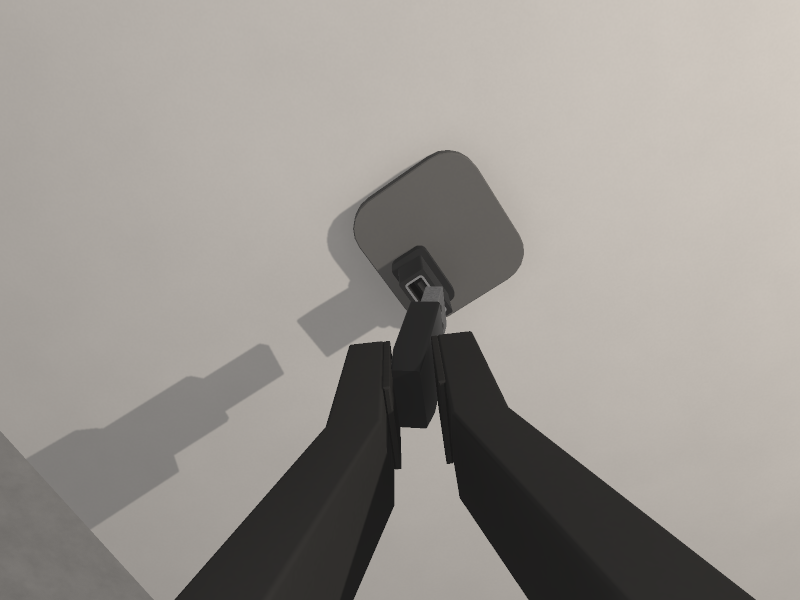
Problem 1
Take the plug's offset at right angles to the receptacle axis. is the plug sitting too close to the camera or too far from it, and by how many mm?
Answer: too close to the camera, 2 mm
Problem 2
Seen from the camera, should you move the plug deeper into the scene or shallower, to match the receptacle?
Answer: Deeper
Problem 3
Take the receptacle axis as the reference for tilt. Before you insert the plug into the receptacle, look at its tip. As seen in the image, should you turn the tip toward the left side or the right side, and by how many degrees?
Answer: The left side, 14.4 degrees
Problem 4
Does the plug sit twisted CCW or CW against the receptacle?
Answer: It sits twisted 27.8° CW.
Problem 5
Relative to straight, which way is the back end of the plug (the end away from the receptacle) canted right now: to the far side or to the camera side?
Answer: Far side
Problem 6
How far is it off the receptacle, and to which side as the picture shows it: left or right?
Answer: 2 mm to the right
